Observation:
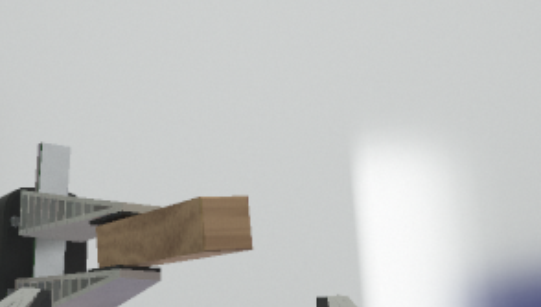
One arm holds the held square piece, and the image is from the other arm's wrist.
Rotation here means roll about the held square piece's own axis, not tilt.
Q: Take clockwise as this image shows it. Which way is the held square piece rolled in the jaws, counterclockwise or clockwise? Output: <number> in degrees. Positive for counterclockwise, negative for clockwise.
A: 6

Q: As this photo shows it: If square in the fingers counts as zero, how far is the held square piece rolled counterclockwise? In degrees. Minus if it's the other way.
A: 6

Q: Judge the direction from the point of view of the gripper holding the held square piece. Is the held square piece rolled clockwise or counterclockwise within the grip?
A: Clockwise

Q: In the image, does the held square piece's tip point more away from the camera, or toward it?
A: Toward

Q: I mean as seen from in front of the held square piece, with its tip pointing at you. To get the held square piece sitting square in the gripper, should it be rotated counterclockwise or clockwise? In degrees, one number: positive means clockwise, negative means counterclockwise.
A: 6
